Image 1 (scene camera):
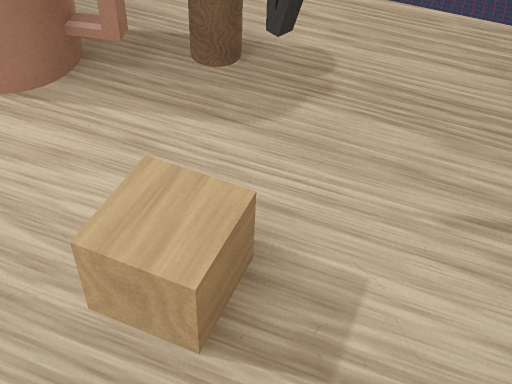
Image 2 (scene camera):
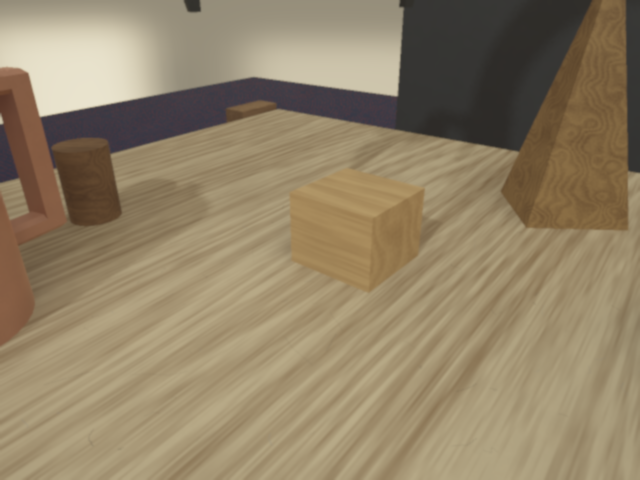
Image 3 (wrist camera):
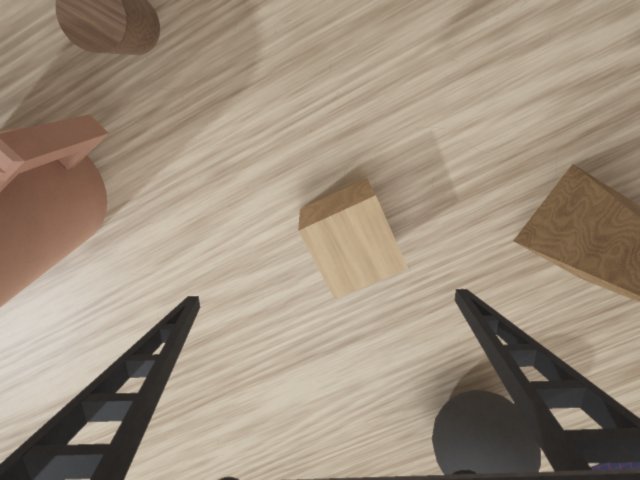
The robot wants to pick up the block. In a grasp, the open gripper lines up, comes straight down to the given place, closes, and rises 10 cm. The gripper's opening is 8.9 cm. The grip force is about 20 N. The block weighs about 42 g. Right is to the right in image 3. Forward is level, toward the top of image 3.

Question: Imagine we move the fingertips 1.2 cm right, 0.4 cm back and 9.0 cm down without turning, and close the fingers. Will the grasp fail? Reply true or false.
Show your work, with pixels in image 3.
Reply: Open fingertips: [261, 223] and [423, 219]
Their height above the table: 2.1 cm
Way in: clear.
The fingers overlap it by 1.5 cm from their tips.
Width at the pads: 4.8 cm
Once gripped, the pads press on it about 10° from head-on.
Weight: about 42 g
Center of mass: [351, 237], 1.2 cm horizontally from the middle of where it's gripped
The pads can hold that.
Answer: false

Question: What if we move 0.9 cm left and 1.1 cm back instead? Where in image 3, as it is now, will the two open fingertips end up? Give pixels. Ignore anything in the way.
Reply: [176, 327] and [425, 320]

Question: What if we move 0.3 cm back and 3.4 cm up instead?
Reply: [170, 375] and [492, 366]

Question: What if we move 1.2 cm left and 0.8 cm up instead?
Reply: [155, 314] and [425, 307]

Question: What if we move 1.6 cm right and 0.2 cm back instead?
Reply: [246, 305] and [499, 298]
